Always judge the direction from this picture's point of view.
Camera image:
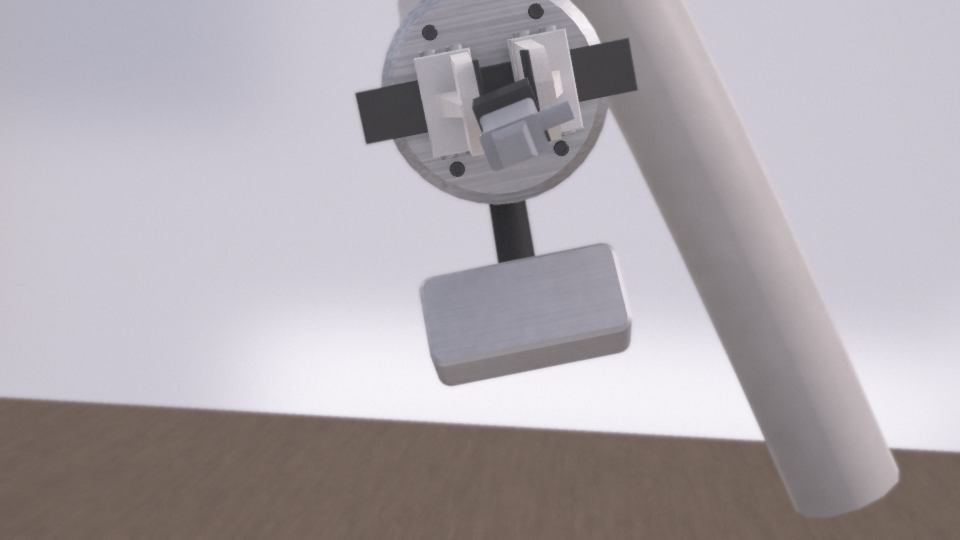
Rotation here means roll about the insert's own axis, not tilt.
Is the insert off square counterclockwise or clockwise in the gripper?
Counterclockwise
